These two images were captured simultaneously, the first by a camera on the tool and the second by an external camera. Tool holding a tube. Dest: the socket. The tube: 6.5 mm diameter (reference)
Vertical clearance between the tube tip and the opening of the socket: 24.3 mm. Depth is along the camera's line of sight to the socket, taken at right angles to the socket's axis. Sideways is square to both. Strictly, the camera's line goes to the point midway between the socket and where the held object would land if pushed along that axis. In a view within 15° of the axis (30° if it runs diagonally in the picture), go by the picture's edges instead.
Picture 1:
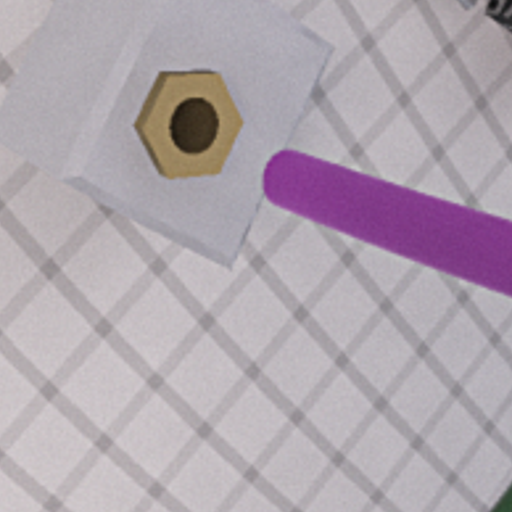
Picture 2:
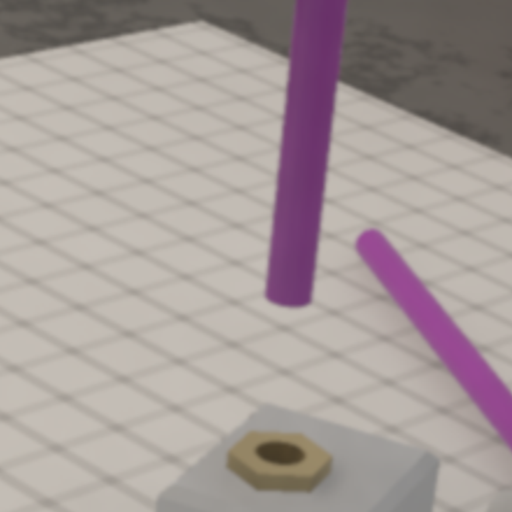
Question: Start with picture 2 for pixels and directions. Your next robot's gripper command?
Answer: Shift the tube 1 mm right and 2 mm to the far side. Then push it straight in.
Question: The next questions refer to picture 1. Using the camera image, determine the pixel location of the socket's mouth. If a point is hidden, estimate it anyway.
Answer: (194, 125)
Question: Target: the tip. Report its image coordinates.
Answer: (287, 178)
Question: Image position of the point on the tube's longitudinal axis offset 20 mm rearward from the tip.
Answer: (398, 220)
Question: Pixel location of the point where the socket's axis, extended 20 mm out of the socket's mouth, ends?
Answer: (278, 157)
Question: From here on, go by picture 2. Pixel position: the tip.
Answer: (288, 297)
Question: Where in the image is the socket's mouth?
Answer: (280, 453)
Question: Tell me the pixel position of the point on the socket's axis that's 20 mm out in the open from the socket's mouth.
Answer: (295, 323)
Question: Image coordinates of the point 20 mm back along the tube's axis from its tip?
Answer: (303, 158)
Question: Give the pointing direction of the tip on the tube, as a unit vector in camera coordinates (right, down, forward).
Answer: [-0.15, 0.86, 0.49]
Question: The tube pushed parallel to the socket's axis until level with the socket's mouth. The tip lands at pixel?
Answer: (270, 457)
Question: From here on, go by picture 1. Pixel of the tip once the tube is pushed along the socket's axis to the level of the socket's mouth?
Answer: (183, 137)
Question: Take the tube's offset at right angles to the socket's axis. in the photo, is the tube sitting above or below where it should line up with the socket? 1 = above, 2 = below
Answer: 2
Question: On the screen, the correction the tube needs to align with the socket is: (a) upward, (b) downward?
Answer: (a) upward
